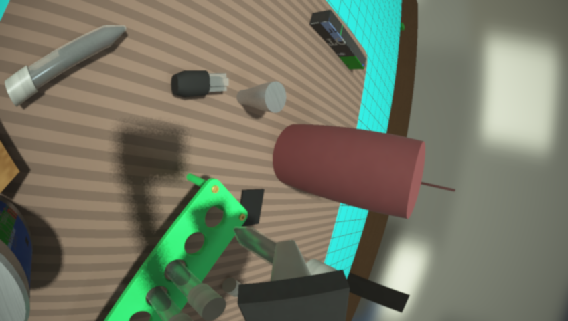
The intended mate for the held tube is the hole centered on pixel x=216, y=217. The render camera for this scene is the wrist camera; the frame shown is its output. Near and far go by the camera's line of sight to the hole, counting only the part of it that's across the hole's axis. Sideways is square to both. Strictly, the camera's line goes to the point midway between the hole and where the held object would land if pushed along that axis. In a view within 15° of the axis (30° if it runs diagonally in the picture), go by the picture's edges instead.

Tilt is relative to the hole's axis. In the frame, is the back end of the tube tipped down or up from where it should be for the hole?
down
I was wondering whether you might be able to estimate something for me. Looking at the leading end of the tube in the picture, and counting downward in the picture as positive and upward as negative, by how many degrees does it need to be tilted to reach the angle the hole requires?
+2°
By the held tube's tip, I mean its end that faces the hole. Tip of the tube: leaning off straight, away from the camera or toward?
Away
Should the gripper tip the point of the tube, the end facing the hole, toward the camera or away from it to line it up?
Toward the camera
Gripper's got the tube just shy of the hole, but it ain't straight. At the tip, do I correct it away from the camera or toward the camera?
Toward
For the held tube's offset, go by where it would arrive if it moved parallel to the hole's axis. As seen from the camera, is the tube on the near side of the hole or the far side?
far
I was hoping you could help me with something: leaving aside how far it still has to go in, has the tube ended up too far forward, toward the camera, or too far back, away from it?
back
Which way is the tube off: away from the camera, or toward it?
away
